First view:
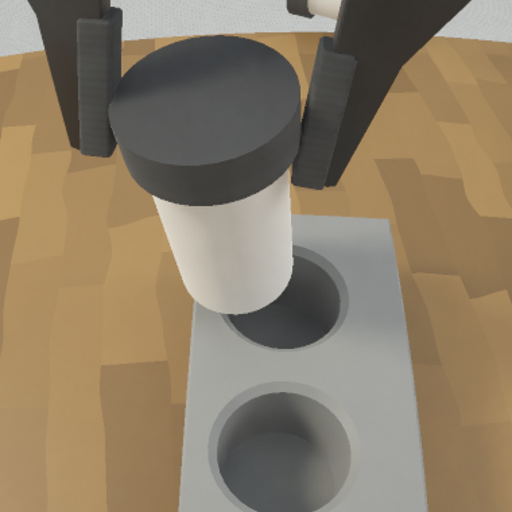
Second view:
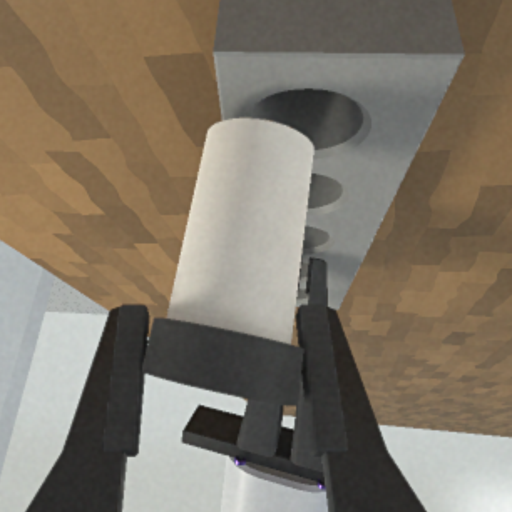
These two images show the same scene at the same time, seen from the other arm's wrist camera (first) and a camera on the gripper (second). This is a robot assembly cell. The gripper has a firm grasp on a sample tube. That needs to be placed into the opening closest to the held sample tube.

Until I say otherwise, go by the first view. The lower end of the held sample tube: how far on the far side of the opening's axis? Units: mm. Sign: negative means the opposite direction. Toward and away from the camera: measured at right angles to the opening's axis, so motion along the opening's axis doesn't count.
2.8

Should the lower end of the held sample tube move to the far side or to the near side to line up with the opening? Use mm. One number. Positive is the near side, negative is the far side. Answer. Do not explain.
2.8

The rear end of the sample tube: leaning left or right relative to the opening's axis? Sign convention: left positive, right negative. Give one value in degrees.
5.9

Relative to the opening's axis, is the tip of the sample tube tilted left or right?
right

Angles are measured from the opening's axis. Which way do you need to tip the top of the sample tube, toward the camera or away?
away

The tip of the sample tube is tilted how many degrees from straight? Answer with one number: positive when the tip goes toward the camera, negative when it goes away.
-8.0°
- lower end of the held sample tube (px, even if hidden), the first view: [237, 266]
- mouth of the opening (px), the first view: [283, 294]
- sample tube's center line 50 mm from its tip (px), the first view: [210, 131]
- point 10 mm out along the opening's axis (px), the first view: [286, 270]
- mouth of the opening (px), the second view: [305, 127]
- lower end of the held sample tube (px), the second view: [260, 140]
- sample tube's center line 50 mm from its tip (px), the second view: [226, 338]
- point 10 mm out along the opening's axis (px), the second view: [305, 158]
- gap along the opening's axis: 6.9 mm
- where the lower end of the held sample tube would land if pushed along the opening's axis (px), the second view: [261, 119]
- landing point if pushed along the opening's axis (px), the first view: [236, 282]

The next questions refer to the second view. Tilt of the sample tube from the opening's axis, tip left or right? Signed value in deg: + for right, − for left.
6.5

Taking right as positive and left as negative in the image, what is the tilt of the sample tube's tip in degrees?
6.5°
